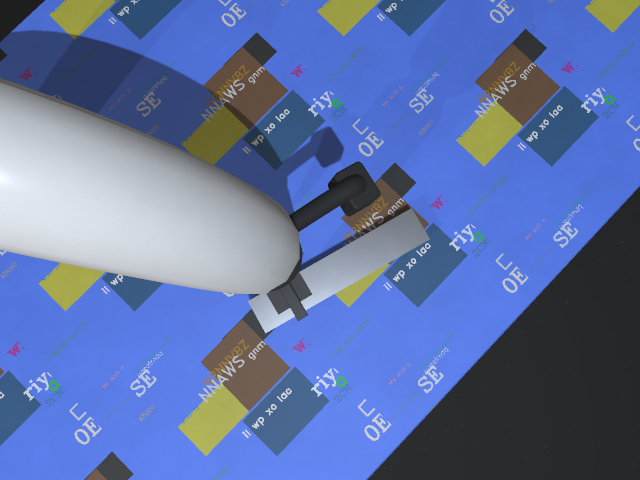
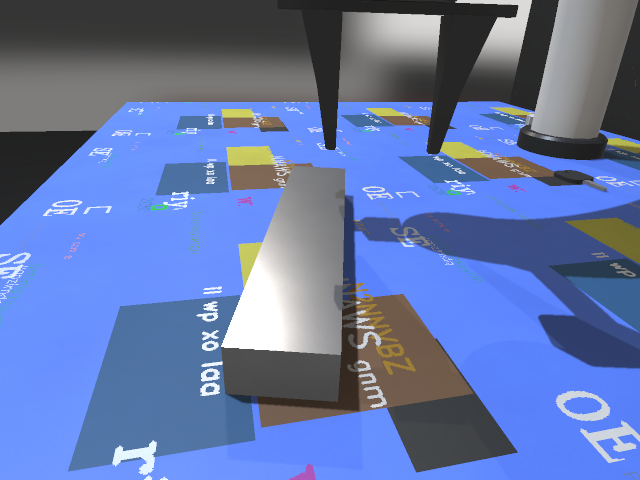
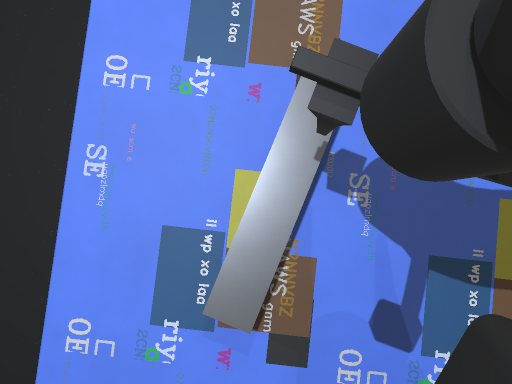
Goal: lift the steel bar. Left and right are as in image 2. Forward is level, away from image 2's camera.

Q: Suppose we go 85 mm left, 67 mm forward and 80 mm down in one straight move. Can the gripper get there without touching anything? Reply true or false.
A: false
